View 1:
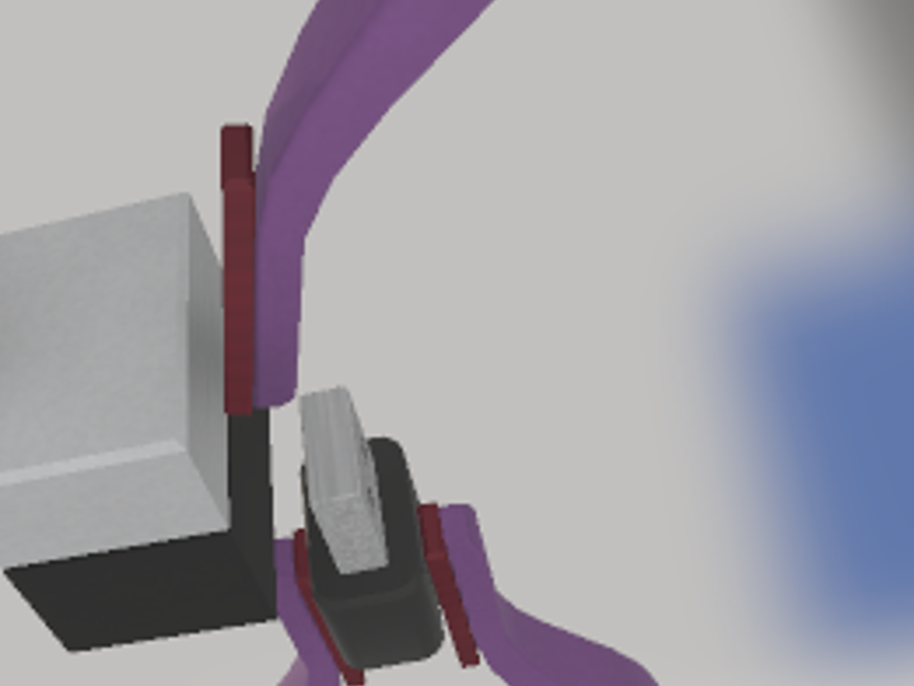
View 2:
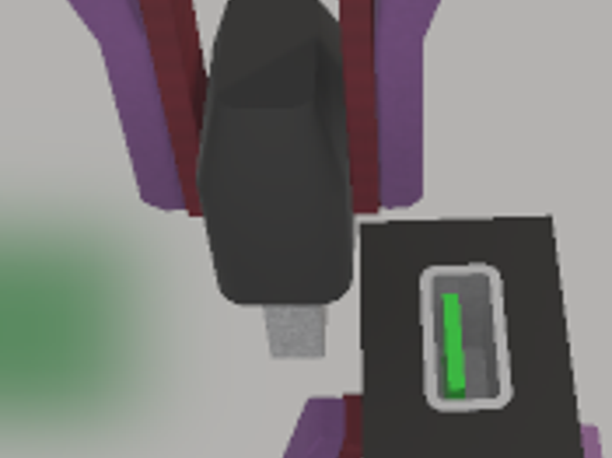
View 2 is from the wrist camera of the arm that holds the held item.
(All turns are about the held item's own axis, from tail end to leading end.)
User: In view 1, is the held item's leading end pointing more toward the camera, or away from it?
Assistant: Toward
